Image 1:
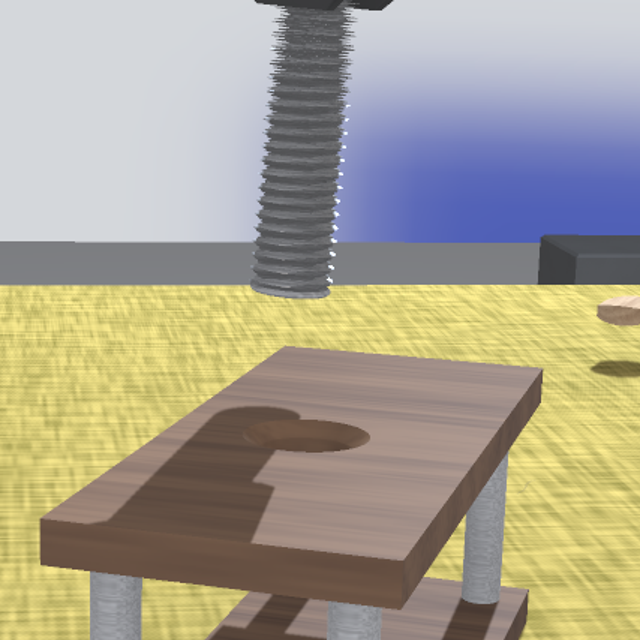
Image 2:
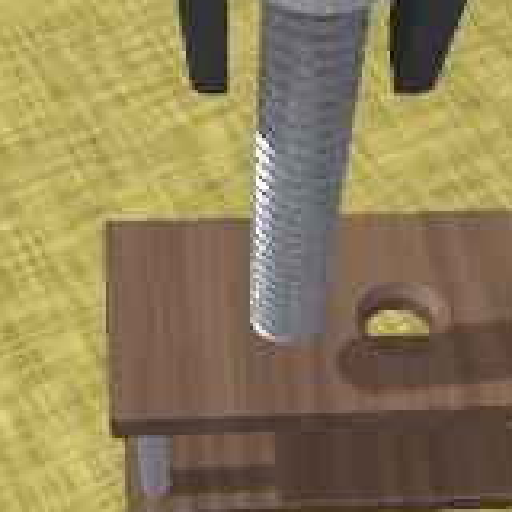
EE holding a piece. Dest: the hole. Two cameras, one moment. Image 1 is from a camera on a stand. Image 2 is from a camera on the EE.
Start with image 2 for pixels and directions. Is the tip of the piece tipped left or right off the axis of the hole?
right
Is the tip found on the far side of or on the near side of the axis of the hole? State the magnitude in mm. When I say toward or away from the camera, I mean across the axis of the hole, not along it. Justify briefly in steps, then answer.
Image 2: tip at (285, 314), hole at (404, 319)
Image 1: tip at (289, 291), hole at (306, 435)
Let g be the gap along the axis, d the offset away from image 2's camera, and s the offset to the right in image 2
s ≈ -16.1 mm
In image 2 it looks -3.8 mm out along the axis: 0.64 g + 0.77 d + 0.07 s = -3.8
In image 1 it looks 17.0 mm out along the axis: 0.97 g - 0.14 d - 0.21 s = 17.0
Solving: g = 12.1 mm, d = -13.5 mm
So: near side, 13.5 mm
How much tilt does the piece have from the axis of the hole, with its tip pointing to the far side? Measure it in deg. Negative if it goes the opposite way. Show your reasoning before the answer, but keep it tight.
Tip at (285, 314)
30 mm back along its center line: (306, 99)
If it were straight, that would be at (315, 112)
The difference has a component of 11.7 px to the far side
At about 7.95 px/mm, that's 11.7 / 7.95 = 1.5 mm
Its tail end leans asin(1.5 / 30) = 3° that way, so its tip points to the near side
So: -3
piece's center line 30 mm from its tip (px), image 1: (313, 34)
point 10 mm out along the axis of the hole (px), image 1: (309, 346)
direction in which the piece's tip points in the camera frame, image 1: [-0.09, 0.96, 0.26]
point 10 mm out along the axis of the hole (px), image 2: (421, 271)
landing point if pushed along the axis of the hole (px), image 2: (277, 369)
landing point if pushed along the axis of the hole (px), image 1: (287, 390)
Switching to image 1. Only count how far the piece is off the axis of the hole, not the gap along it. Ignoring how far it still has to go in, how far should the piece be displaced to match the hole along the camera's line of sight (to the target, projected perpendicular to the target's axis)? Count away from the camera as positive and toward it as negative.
-20.9 mm
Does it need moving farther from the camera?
No.
